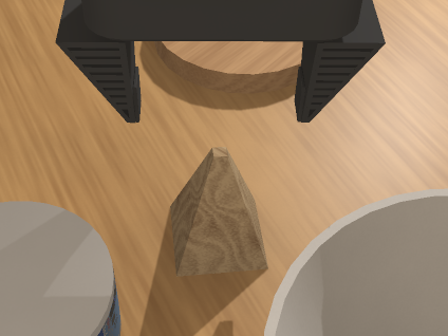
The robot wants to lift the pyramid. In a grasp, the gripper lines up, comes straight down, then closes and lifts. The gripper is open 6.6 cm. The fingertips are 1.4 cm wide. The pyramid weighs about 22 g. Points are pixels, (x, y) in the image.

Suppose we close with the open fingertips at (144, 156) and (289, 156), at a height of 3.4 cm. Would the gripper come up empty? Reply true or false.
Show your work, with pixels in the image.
Way in: clear.
Between the pads: nothing. They close 0.2 cm to the side of it.
Answer: true
